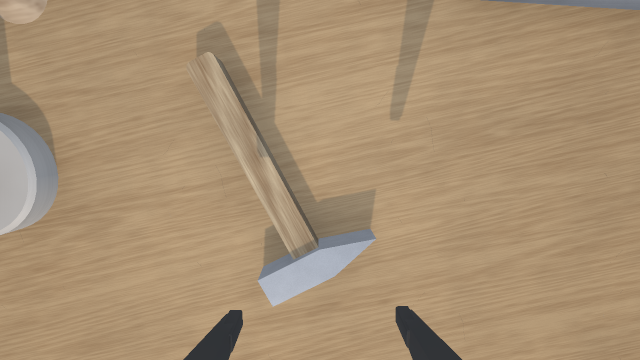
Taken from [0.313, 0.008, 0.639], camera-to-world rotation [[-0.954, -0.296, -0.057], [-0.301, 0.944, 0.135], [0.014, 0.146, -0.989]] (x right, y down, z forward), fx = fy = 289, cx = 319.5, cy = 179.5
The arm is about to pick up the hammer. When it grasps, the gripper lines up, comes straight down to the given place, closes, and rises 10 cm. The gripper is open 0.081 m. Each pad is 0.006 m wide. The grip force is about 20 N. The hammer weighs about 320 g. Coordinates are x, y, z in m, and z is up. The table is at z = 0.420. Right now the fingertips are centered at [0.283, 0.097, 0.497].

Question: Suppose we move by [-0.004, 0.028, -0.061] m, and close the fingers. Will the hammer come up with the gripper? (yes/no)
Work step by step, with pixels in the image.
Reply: Open fingertips: [257, 301] and [365, 299]
Their height above the table: 0.016 m
Way in: clear.
The fingers overlap it by 0.007 m from their tips.
They meet a corner or a slope.
That's too steep for friction to hold.
Answer: no

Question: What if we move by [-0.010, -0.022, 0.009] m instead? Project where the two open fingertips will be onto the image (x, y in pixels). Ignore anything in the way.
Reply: [269, 294] and [433, 290]

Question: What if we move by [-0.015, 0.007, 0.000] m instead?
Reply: [265, 335] and [416, 332]

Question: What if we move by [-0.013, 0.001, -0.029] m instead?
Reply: [273, 296] and [401, 293]

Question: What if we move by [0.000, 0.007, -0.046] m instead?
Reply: [256, 285] and [374, 282]
